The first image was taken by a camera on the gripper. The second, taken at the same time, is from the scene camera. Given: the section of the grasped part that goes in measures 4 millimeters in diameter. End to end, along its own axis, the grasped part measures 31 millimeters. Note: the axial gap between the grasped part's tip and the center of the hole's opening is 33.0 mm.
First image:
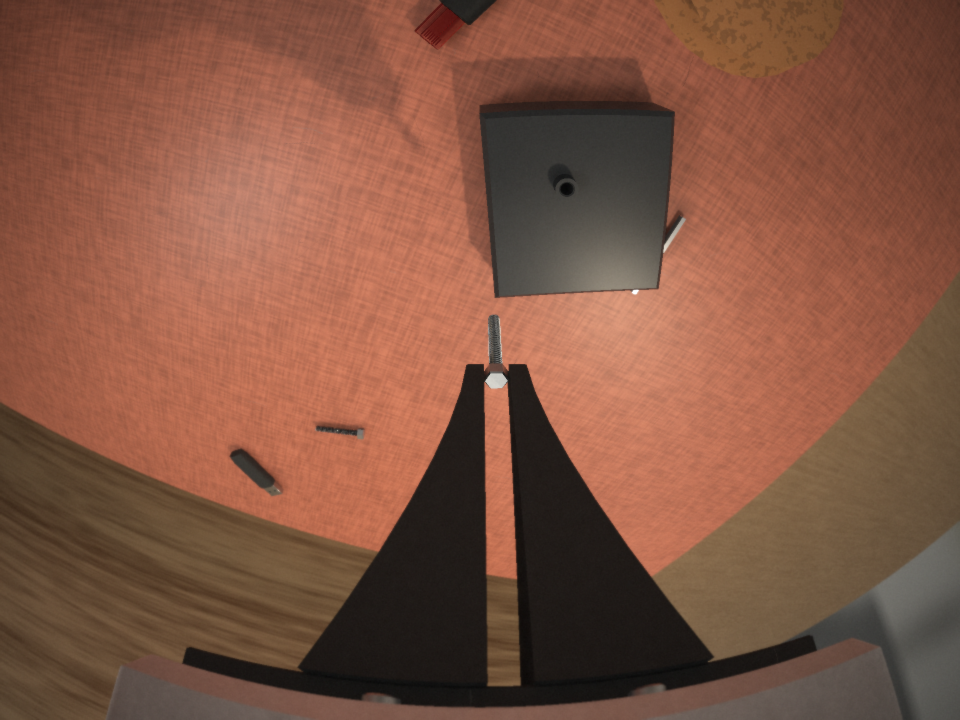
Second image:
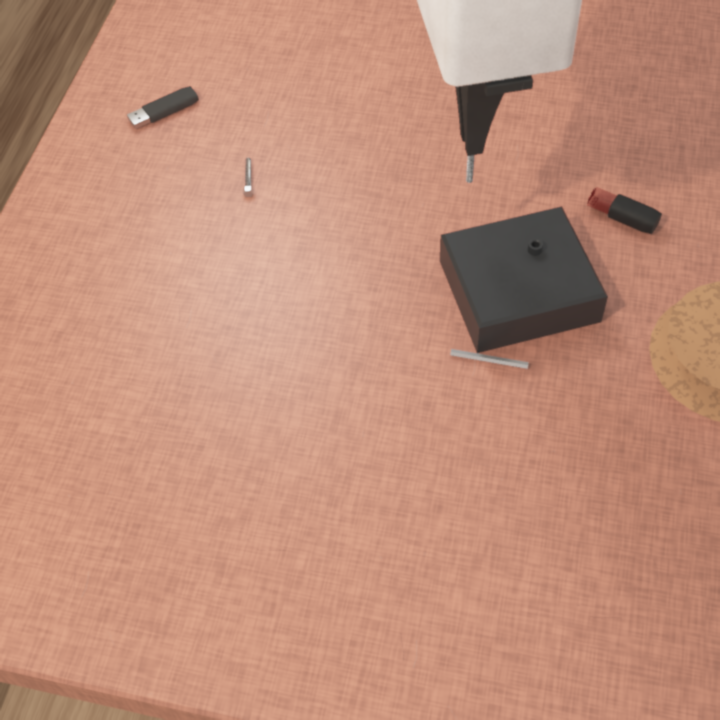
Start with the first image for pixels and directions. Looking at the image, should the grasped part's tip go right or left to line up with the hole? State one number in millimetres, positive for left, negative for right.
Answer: -34.8
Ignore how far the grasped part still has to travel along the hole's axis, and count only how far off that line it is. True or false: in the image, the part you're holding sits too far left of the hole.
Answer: True
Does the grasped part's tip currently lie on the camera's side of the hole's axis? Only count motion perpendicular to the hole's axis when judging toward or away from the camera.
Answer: no
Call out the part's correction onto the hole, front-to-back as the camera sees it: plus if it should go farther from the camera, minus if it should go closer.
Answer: -26.7 mm
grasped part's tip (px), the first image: (493, 318)
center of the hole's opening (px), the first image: (567, 189)
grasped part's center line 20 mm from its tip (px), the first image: (495, 356)
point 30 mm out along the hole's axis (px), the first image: (583, 218)
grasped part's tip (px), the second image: (469, 180)
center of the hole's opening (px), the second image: (535, 243)
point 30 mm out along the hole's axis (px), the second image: (540, 209)
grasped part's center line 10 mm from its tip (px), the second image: (470, 168)
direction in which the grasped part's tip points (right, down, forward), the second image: [0.04, 0.56, 0.83]
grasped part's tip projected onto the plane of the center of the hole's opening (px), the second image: (466, 219)
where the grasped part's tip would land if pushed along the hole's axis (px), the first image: (491, 272)
